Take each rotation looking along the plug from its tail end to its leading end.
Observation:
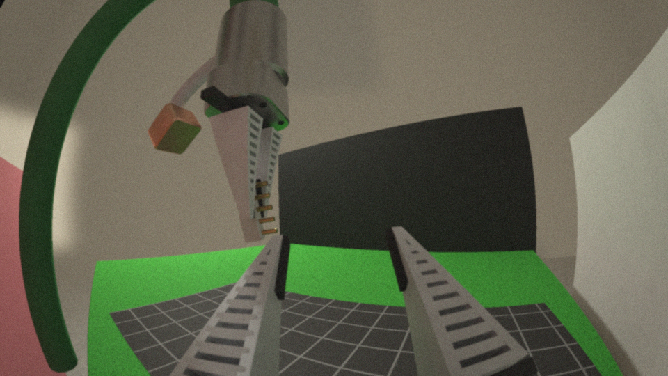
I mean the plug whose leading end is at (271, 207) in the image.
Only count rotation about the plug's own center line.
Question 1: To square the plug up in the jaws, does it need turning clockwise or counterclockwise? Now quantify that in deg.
10° counterclockwise

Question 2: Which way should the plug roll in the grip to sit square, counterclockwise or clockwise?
counterclockwise
